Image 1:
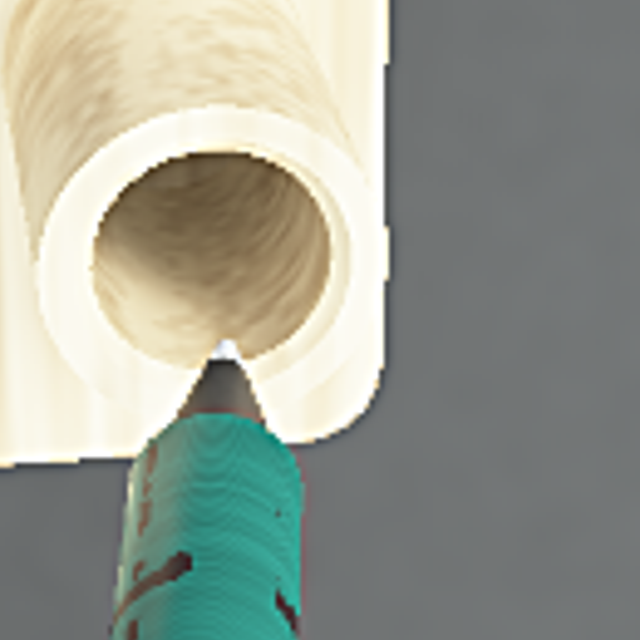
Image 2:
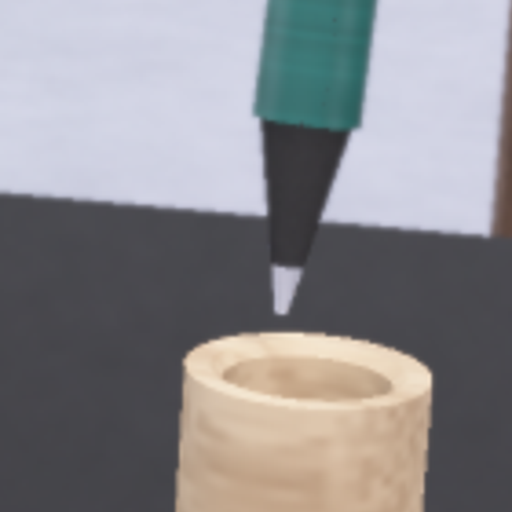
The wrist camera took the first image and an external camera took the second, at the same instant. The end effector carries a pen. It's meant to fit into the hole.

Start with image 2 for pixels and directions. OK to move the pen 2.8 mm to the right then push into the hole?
No. Tilt the pen's tail end 3° to the left and 9° toward the viewer, pivoting on its leading end. Then make that move, and slide it straight in.
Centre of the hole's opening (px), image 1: [213, 268]
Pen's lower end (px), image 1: [226, 345]
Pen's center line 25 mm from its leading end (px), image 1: [210, 564]
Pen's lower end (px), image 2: [280, 313]
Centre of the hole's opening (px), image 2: [308, 370]
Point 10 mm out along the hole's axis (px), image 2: [316, 260]
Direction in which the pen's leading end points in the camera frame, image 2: [-0.13, 0.99, 0.10]
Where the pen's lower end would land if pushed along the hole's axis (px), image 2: [277, 364]
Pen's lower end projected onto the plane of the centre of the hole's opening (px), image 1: [216, 311]
